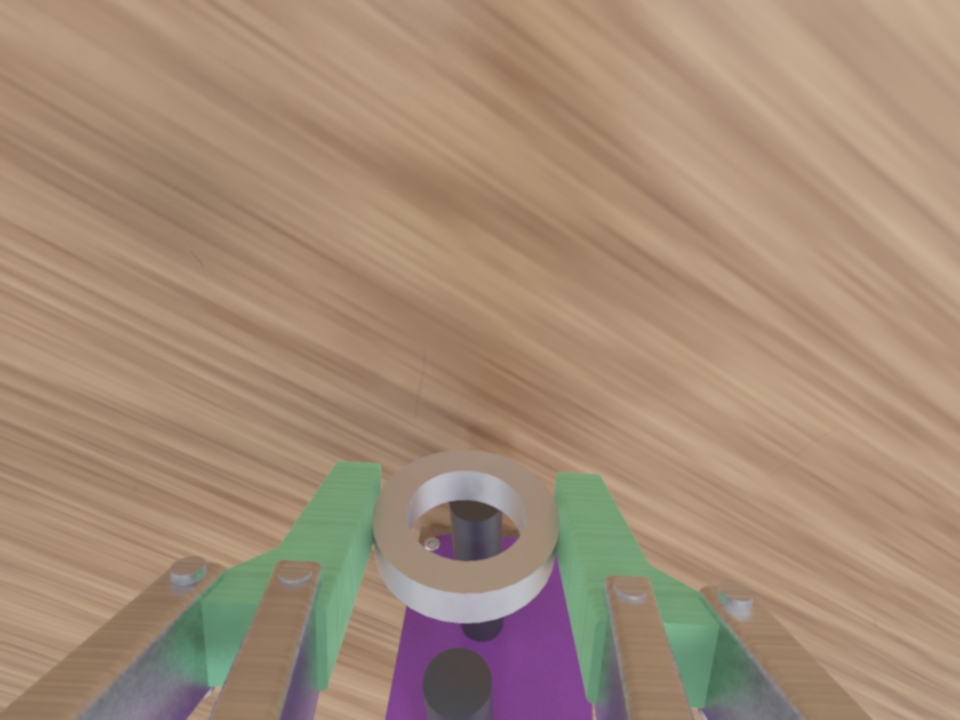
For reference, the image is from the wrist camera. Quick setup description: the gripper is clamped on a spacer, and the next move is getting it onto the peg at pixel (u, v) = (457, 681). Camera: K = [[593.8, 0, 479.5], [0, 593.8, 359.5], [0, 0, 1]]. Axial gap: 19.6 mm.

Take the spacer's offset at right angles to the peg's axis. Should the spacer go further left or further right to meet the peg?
left

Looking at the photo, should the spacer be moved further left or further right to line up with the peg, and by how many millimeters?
Further left, 4 mm

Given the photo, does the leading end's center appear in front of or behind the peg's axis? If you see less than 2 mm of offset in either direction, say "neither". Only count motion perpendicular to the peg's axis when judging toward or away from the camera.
Behind

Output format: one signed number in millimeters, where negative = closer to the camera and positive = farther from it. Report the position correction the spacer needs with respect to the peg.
-18

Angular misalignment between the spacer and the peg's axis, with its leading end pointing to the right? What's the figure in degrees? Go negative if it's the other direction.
-4.7

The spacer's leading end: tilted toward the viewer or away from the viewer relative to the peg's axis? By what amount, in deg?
Toward, 2.8°

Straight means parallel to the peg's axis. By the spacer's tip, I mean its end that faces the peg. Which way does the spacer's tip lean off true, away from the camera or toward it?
Toward
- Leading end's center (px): (465, 541)
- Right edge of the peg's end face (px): (491, 677)
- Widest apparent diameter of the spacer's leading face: 180 px
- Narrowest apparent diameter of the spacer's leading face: 144 px
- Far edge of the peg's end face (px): (454, 647)
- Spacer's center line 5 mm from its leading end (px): (465, 525)
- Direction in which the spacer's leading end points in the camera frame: [-0.04, 0.84, 0.54]
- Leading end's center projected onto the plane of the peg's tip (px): (469, 596)
